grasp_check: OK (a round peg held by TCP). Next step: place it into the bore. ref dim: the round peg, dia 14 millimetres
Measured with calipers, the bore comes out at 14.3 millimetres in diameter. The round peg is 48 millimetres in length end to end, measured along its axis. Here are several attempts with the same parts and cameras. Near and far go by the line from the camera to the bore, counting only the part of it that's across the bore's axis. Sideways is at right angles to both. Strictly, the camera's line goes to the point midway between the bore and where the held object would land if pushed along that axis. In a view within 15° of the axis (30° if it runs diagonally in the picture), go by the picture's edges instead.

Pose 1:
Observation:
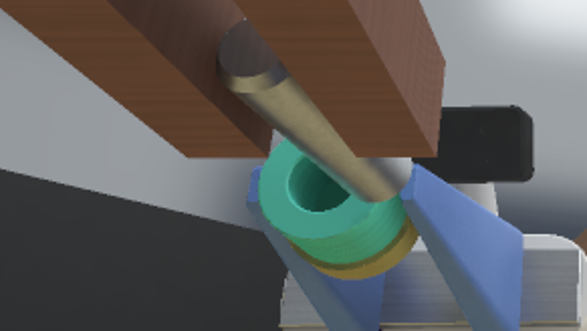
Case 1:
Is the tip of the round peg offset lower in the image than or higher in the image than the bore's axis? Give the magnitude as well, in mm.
1.3 mm lower

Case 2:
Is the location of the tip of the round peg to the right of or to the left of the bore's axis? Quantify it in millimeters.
14.4 mm right

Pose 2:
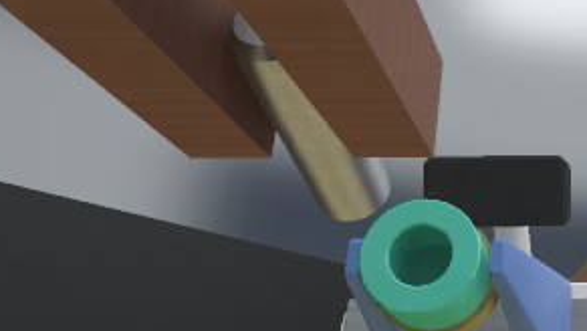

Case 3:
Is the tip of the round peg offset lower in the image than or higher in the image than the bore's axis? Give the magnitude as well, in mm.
4.4 mm higher

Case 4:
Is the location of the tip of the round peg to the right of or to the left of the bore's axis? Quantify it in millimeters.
7.1 mm left

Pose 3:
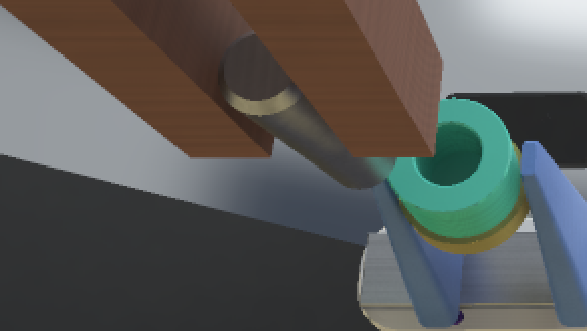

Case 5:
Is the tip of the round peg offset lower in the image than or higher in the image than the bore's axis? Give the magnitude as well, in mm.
4.1 mm lower

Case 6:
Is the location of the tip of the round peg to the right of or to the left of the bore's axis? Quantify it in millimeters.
14.9 mm left

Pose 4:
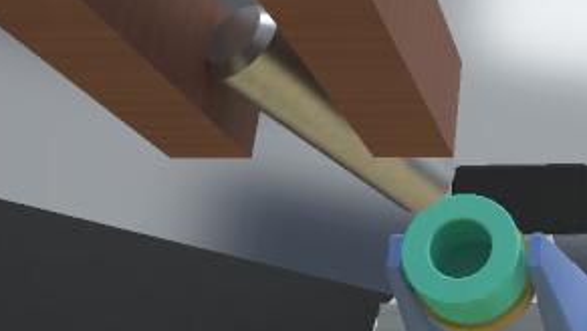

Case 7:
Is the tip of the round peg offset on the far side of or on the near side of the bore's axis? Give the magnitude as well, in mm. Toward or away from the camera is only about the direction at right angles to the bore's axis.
1.8 mm to the far side

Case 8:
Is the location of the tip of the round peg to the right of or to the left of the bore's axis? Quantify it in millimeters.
1.3 mm right

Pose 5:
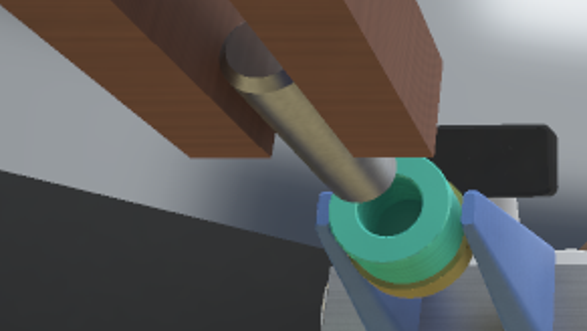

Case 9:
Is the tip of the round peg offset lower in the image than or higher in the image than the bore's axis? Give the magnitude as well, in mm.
0.0 mm

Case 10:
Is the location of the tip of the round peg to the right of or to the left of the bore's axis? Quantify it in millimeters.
0.0 mm
